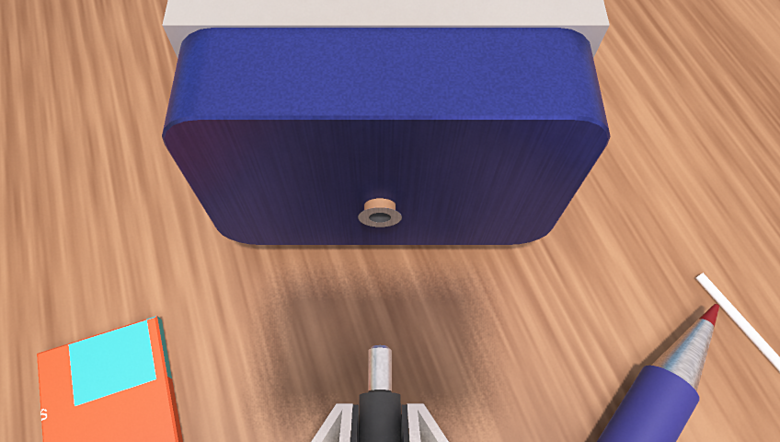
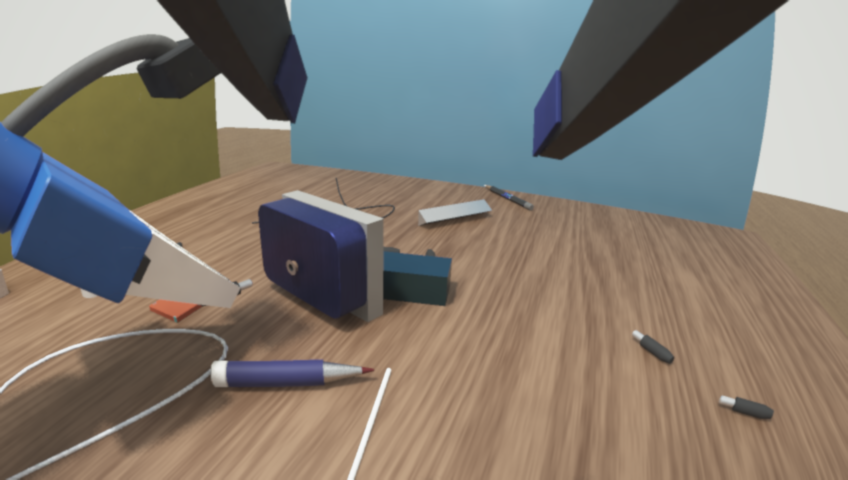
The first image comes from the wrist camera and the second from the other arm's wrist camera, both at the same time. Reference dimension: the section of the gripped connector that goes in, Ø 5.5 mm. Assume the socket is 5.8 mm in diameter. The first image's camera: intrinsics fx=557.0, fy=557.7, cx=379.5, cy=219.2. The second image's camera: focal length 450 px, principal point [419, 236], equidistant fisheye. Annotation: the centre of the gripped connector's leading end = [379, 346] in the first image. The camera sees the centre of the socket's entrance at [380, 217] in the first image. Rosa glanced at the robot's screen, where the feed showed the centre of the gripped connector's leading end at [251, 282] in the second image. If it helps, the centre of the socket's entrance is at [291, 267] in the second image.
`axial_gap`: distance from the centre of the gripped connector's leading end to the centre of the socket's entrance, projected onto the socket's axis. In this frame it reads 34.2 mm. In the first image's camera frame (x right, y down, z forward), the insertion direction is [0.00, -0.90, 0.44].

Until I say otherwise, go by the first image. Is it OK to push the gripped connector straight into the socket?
Yes. It's lined up and straight, so push it straight in.
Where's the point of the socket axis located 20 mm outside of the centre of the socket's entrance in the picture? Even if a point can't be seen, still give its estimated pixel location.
[379, 289]
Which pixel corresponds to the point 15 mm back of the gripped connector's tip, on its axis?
[379, 413]
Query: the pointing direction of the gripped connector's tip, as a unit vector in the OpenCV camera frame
[0.00, -0.90, 0.44]
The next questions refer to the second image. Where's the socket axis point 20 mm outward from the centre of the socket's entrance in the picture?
[268, 276]
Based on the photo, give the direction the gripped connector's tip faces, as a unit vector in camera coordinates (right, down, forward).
[0.64, -0.26, 0.72]
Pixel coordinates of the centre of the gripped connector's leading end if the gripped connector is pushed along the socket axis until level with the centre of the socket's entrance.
[291, 267]
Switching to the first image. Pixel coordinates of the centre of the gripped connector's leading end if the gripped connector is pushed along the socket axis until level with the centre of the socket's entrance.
[379, 217]
